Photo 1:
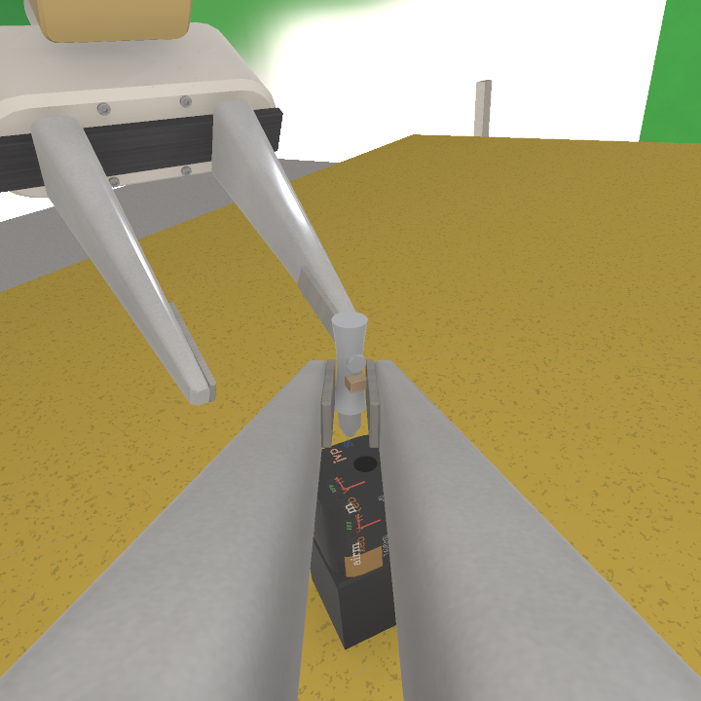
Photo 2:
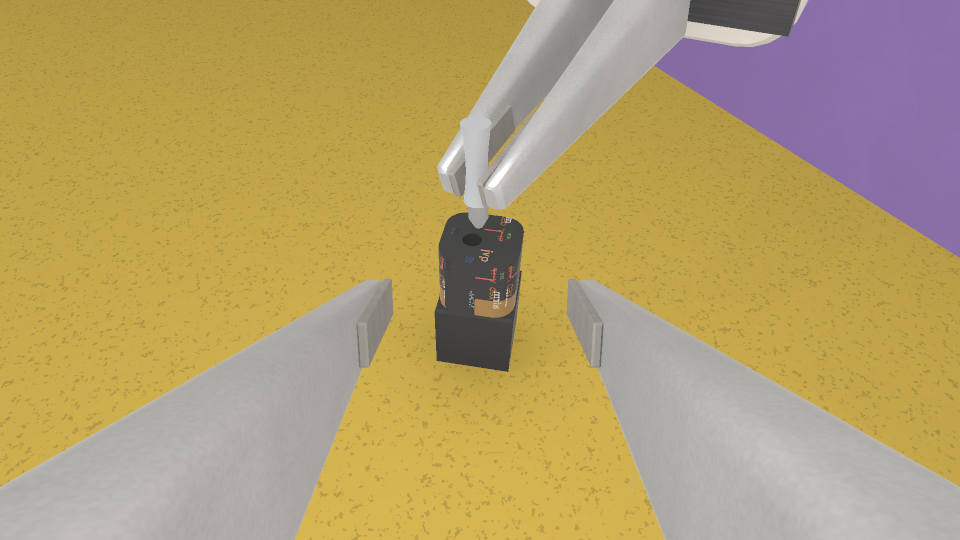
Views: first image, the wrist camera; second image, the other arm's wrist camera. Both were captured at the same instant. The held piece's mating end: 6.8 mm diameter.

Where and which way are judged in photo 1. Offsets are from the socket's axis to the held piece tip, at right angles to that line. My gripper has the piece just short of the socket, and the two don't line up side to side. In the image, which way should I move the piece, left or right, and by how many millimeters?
Right, 4.1 mm

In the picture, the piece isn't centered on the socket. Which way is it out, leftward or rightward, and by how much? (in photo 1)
Leftward, 4.1 mm

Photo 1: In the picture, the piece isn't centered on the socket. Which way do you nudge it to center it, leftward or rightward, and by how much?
Rightward, 4.1 mm

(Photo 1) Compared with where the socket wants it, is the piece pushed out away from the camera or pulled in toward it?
Pushed out

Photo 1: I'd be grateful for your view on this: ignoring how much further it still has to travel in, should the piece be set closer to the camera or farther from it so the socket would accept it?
closer

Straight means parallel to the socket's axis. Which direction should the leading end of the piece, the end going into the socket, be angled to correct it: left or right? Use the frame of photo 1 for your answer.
right
